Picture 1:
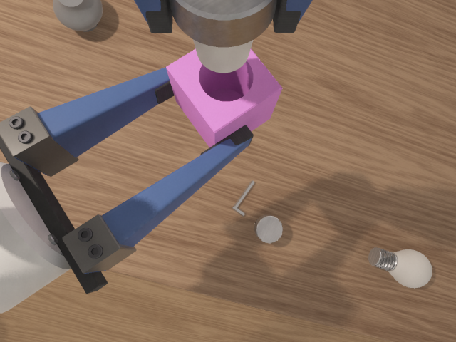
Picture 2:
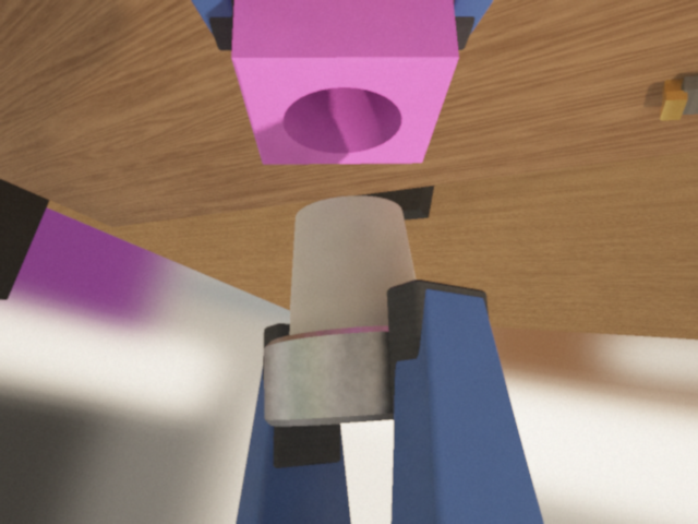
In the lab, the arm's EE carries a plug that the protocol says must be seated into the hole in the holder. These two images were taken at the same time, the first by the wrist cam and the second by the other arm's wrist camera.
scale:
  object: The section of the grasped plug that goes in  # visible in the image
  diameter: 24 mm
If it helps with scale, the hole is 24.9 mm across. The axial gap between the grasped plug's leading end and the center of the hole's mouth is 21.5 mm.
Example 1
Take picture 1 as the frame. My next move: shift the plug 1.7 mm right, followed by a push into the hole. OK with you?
No. Tilt the plug's tail end 2° toward the camera, pivoting on its tip. Then make that move, and push it straight in.
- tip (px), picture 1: [223, 49]
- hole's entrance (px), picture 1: [226, 76]
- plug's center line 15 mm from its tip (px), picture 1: [223, 22]
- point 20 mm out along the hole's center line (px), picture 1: [227, 51]
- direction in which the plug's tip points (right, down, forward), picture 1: [-0.02, 0.26, 0.97]
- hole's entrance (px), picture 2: [342, 124]
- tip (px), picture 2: [348, 217]
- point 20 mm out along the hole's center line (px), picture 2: [344, 213]
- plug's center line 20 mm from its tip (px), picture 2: [355, 319]
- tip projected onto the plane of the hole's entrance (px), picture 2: [346, 119]
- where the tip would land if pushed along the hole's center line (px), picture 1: [222, 77]

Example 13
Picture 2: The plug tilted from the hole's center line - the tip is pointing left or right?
left

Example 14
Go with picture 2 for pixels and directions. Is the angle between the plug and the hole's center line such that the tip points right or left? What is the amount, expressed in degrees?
left, 2°
